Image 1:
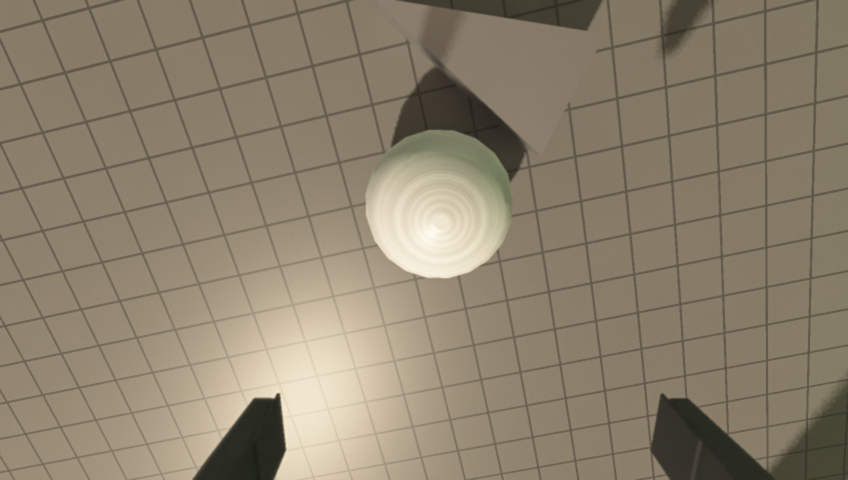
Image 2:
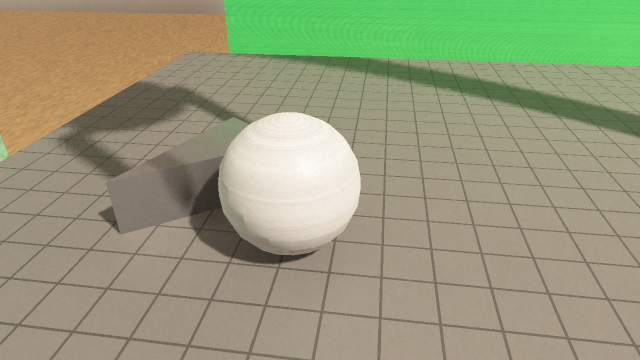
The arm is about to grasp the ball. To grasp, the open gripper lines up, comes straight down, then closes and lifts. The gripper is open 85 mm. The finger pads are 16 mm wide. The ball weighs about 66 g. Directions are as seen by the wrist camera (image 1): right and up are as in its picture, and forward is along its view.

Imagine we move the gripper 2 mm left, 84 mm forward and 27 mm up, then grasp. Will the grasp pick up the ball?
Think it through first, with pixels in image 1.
Open fingertips: (341, 274) and (543, 274)
Their height above the table: 33 mm
Way in: clear.
The fingers overlap it by 17 mm from their tips.
They meet a corner or a slope.
That's too steep for friction to hold.
Answer: No.
